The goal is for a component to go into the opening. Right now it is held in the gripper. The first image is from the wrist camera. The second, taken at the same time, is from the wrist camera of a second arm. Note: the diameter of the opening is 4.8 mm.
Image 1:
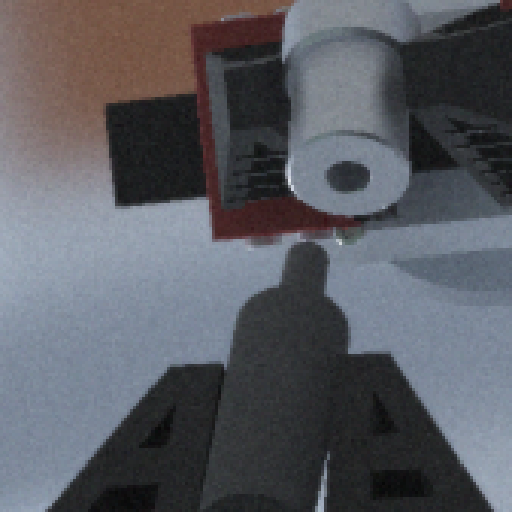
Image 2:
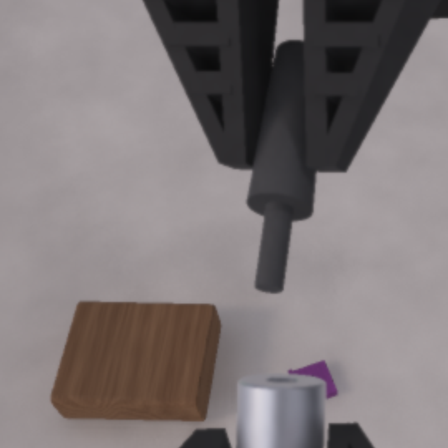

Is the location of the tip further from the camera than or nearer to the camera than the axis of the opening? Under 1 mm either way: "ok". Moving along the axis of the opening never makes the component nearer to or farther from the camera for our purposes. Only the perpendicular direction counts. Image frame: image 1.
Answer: nearer
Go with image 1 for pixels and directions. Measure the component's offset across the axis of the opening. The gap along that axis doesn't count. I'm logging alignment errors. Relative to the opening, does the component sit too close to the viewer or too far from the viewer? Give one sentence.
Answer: It sits too close to the viewer.
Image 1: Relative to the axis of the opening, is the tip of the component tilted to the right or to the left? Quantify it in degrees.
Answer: 3.7° right
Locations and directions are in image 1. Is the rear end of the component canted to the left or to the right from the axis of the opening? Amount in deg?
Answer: 3.7° left
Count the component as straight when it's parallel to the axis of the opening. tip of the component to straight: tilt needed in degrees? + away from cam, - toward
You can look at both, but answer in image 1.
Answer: -19.7°
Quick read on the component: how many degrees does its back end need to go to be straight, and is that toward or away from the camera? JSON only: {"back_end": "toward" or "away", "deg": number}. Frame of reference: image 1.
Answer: {"back_end": "away", "deg": 19.7}
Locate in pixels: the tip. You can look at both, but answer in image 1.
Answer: (307, 260)
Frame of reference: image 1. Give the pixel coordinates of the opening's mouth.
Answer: (348, 177)
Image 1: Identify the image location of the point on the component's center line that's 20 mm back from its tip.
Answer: (284, 375)
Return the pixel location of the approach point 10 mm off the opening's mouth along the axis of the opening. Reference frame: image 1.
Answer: (345, 248)
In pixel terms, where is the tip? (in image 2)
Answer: (268, 289)
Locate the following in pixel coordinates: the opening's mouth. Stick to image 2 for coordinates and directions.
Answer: (282, 380)
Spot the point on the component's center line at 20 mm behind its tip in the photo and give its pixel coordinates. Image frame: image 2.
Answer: (285, 169)
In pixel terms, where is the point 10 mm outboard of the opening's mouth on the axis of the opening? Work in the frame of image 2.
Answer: (284, 313)
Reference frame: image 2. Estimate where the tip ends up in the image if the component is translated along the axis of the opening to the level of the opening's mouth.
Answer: (266, 376)
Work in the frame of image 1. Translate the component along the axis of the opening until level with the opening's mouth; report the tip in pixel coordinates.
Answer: (313, 163)
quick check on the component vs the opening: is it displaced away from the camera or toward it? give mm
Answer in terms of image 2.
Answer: away from the camera, 3.4 mm
